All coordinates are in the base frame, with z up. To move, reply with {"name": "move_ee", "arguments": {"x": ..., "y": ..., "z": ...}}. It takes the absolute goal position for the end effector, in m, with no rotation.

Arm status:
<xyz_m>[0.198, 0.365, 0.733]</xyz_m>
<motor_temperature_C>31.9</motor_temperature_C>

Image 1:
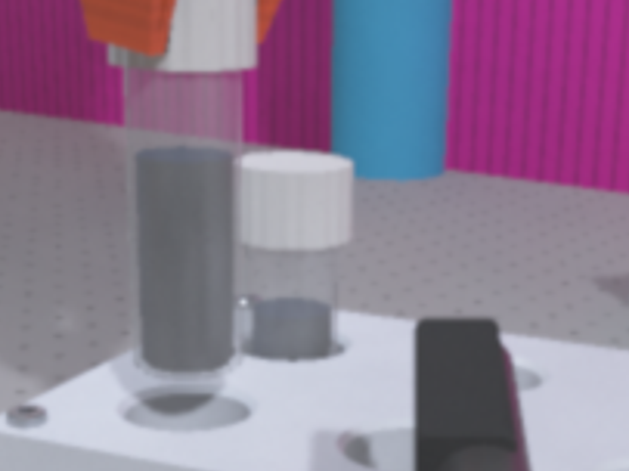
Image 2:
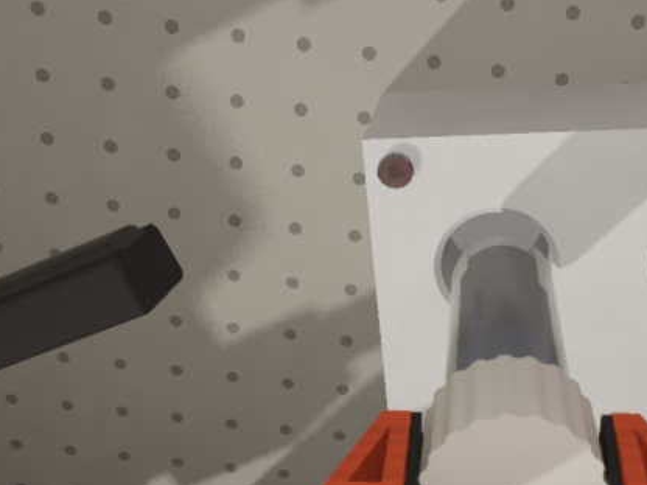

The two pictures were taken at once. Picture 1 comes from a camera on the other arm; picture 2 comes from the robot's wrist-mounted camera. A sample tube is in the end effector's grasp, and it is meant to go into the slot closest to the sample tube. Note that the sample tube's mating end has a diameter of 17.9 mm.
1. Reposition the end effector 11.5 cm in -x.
{"name": "move_ee", "arguments": {"x": 0.083, "y": 0.365, "z": 0.733}}
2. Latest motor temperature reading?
31.9 C
